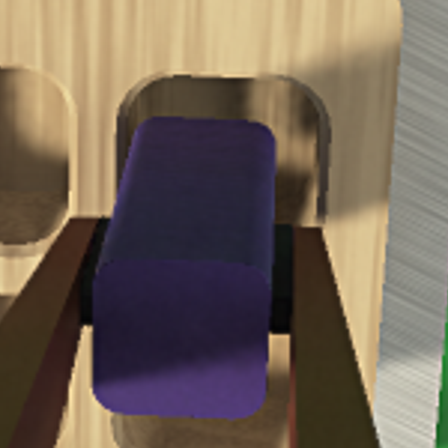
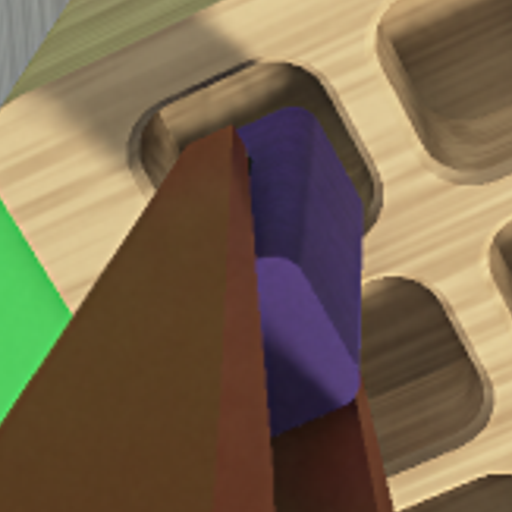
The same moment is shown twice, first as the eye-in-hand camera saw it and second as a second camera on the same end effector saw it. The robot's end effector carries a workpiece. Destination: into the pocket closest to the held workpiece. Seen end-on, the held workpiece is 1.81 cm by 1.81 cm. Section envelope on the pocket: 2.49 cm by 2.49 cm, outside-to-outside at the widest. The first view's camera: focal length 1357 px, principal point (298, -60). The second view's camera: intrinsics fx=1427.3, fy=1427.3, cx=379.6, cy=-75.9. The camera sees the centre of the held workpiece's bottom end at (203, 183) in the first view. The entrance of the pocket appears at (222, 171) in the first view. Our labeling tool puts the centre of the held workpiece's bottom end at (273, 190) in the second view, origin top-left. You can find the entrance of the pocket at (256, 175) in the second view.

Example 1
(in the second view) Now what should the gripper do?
It's lined up and straight, so guide it straight in.
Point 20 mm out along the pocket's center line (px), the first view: (212, 247)
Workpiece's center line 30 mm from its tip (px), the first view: (185, 308)
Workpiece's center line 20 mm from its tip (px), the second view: (260, 273)
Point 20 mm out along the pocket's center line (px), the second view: (240, 256)
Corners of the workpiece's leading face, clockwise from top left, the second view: (172, 159), (305, 97), (372, 220), (241, 279)
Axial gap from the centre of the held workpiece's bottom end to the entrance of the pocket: 1.1 mm
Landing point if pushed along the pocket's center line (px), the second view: (273, 185)
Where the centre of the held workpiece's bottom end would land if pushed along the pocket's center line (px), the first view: (204, 179)

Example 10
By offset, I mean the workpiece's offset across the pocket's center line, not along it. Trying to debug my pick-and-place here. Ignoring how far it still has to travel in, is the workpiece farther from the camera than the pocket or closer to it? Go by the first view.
Farther

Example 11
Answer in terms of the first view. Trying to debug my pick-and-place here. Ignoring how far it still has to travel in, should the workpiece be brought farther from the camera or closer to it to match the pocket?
Closer
